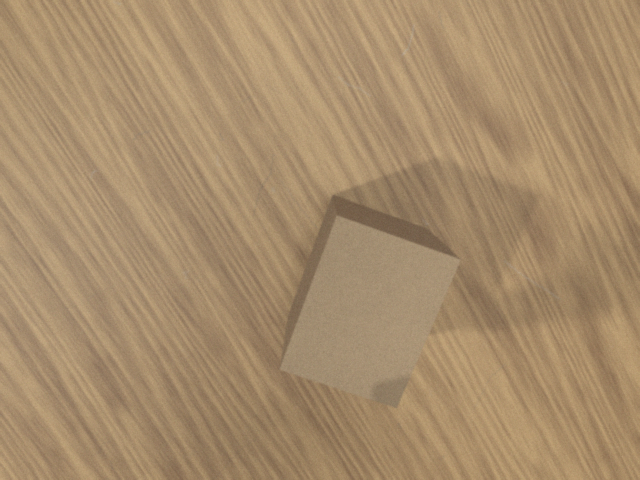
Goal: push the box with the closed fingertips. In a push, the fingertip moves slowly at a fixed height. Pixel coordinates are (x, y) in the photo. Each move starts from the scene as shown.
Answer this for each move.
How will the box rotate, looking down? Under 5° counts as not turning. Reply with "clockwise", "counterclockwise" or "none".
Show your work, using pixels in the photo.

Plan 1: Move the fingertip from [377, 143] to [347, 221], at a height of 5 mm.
Center of mass: [361, 291]
Looking along the push, its line passes 13 mm right of the center of mass.
Pushing on the right turns it counterclockwise.
Answer: counterclockwise

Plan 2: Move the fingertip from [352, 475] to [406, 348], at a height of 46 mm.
Center of mass: [361, 291]
Looking along the push, its line passes 22 mm right of the center of mass.
Pushing on the right turns it counterclockwise.
Answer: counterclockwise

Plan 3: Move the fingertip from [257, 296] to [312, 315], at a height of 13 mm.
Center of mass: [361, 291]
Looking along the push, its line passes 23 mm right of the center of mass.
Pushing on the right turns it counterclockwise.
Answer: counterclockwise

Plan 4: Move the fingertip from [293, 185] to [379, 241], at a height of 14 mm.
Center of mass: [361, 291]
Looking along the push, its line passes 20 mm left of the center of mass.
Pushing on the left turns it clockwise.
Answer: clockwise

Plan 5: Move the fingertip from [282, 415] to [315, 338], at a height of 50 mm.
Center of mass: [361, 291]
Looking along the push, its line passes 13 mm left of the center of mass.
Pushing on the left turns it clockwise.
Answer: clockwise

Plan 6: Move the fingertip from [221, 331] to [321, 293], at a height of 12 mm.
Center of mass: [361, 291]
The line of the push goes through the center of mass.
The fingertip meets that side 41° from head-on, so it slides along it, and the force ends up right of the center of mass.
That turns it counterclockwise.
Answer: counterclockwise
